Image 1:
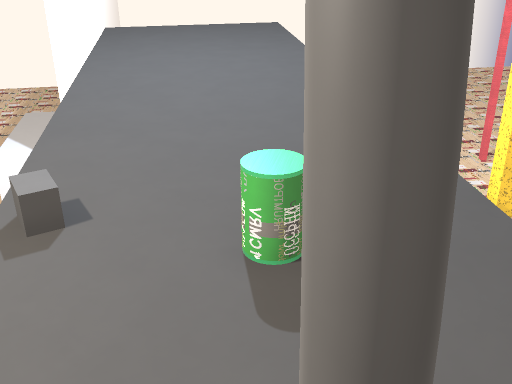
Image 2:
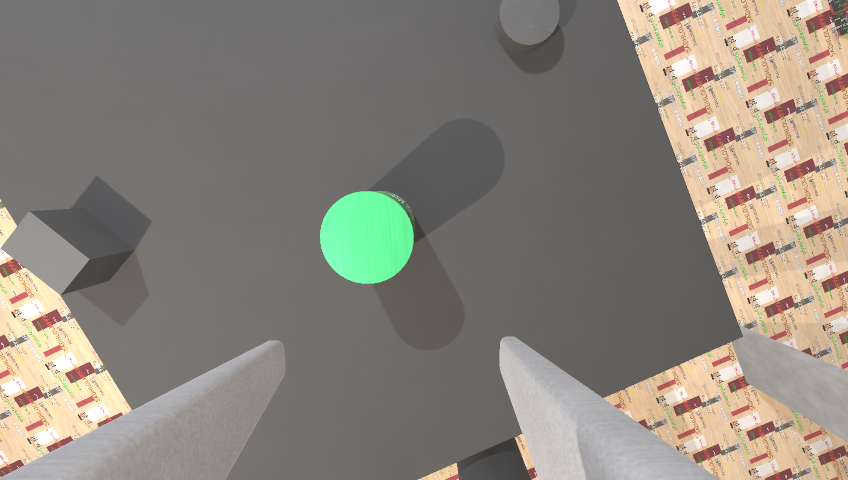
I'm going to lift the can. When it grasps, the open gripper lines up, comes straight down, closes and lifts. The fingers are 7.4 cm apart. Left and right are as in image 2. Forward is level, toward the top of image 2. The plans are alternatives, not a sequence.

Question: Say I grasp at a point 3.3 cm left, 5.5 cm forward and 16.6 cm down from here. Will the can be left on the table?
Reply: Yes

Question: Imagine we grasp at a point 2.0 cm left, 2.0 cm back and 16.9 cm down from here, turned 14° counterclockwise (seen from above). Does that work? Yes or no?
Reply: No

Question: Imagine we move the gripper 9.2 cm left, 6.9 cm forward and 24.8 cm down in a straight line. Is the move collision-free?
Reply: No
